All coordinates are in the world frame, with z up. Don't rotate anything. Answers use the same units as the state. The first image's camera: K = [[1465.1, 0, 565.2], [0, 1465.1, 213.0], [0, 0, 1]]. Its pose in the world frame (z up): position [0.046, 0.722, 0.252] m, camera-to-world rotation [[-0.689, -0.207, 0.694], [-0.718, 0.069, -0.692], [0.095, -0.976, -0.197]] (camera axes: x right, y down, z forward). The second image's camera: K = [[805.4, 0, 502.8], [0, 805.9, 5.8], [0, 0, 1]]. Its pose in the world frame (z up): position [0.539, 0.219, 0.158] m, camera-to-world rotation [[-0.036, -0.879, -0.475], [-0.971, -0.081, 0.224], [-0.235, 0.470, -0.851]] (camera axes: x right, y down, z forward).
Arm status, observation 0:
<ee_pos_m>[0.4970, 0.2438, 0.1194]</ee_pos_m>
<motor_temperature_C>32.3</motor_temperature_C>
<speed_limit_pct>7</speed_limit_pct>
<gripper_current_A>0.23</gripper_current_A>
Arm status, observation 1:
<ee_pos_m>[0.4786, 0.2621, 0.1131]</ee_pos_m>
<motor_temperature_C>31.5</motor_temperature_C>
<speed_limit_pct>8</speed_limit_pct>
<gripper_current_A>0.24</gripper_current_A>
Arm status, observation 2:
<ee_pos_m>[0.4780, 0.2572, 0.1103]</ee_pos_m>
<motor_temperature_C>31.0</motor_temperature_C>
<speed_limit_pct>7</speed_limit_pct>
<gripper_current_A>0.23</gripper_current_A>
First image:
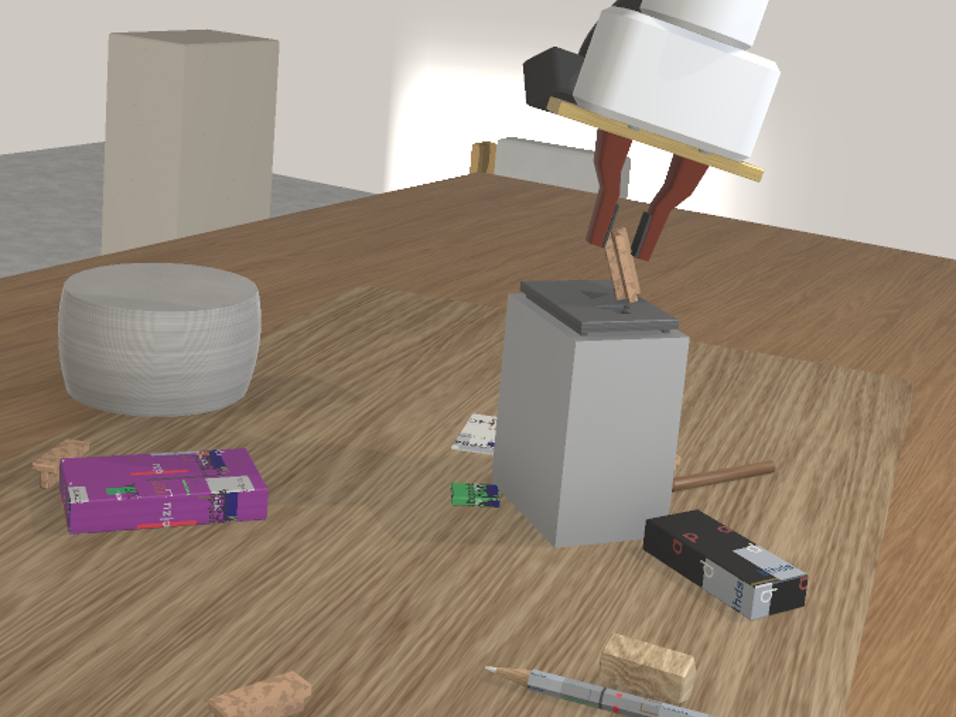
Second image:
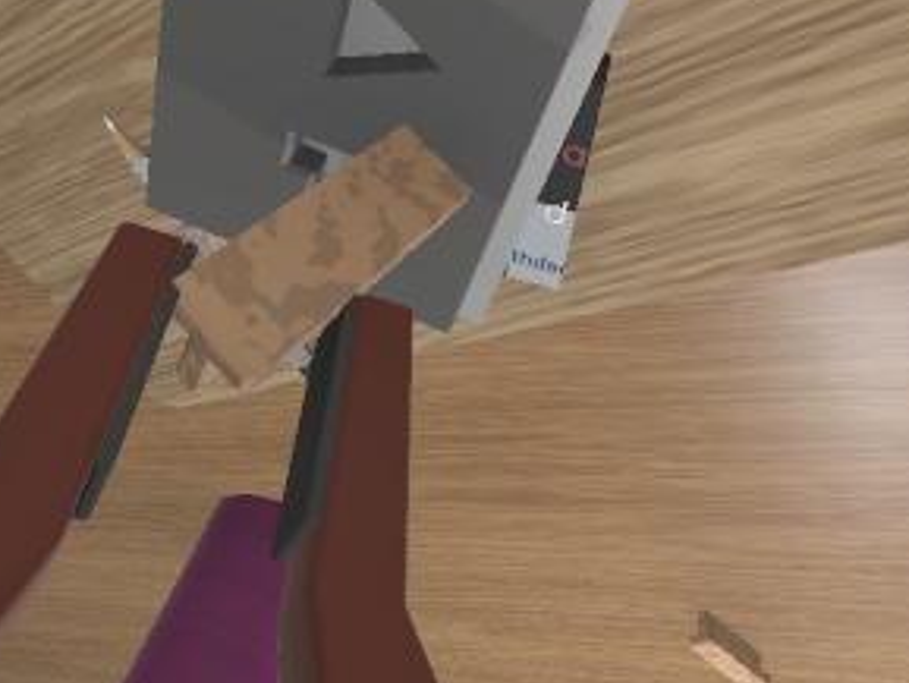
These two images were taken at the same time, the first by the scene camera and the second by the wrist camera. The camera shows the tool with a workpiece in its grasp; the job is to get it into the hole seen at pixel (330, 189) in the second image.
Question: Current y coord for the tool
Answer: 0.2572 m
